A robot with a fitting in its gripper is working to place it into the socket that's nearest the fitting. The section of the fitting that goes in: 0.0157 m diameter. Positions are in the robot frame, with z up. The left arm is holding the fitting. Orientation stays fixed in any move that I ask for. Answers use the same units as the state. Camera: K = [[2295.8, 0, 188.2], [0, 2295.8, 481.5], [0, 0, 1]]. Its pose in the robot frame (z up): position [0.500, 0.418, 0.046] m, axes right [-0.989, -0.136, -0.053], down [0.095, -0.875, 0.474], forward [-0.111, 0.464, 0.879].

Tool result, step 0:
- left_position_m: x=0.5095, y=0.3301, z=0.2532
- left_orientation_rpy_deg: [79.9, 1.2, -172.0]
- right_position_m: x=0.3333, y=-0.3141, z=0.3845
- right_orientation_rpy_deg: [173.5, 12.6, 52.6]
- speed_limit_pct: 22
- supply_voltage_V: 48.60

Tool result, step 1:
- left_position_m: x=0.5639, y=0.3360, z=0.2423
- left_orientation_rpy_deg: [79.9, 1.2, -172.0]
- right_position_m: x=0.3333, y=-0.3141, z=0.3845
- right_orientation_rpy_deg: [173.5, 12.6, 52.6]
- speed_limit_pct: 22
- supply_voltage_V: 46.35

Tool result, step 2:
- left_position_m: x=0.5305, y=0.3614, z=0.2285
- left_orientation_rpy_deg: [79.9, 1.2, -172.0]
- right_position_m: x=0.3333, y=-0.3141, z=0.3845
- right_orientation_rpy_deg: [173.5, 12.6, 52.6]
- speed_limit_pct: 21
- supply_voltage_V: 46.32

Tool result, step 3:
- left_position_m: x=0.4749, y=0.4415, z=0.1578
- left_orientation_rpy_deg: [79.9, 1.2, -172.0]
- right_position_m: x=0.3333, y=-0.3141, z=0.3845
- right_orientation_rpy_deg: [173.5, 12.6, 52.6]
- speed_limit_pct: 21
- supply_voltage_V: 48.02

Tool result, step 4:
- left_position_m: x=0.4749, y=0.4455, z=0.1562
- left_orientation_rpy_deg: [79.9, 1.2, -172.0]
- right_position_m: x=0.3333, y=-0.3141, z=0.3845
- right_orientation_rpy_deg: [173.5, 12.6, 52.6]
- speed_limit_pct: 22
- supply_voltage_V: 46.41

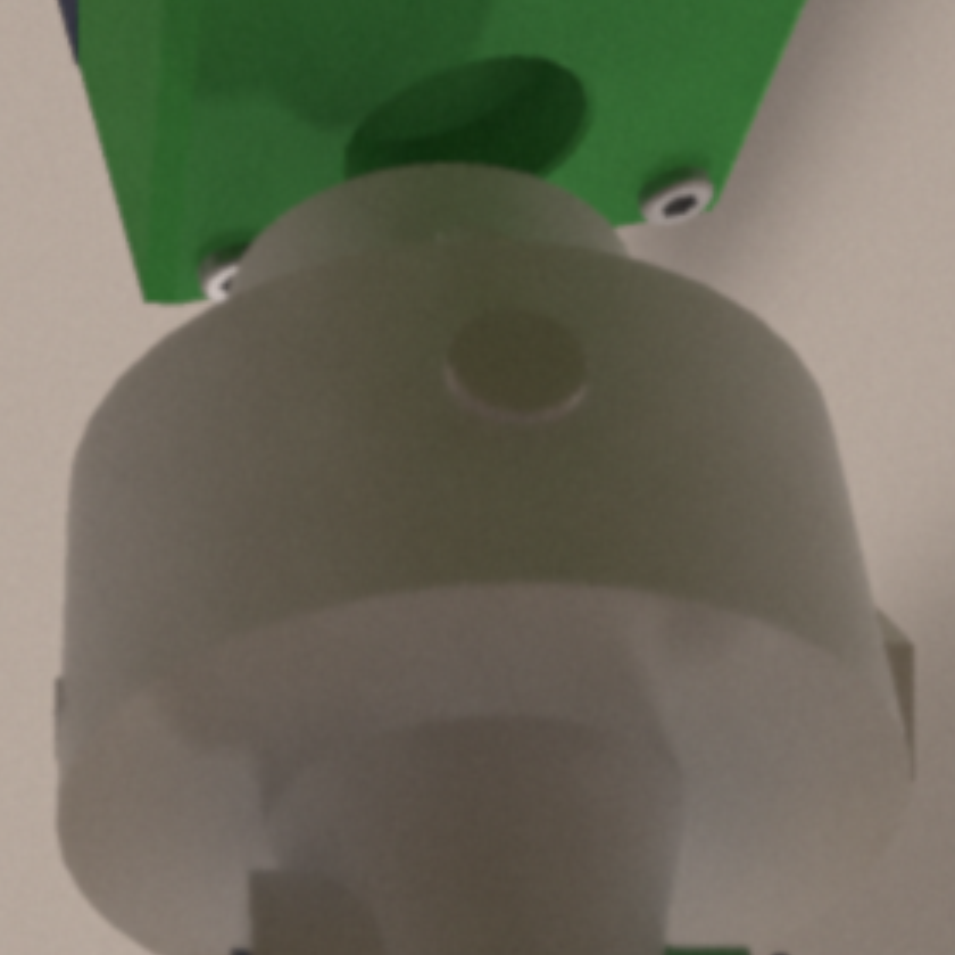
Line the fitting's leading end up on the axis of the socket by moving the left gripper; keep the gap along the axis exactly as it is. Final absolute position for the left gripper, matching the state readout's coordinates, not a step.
x=0.4702, y=0.4460, z=0.1560
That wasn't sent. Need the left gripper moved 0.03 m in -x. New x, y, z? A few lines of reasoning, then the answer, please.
Now at x=0.4749, y=0.4455, z=0.1562
Move by x=-0.0300, y=0.0000, z=0.0000
x: 0.4749 - 0.0300 = 0.4449
y: 0.4455 + 0.0000 = 0.4455
z: 0.1562 + 0.0000 = 0.1562
Answer: x=0.4449, y=0.4455, z=0.1562
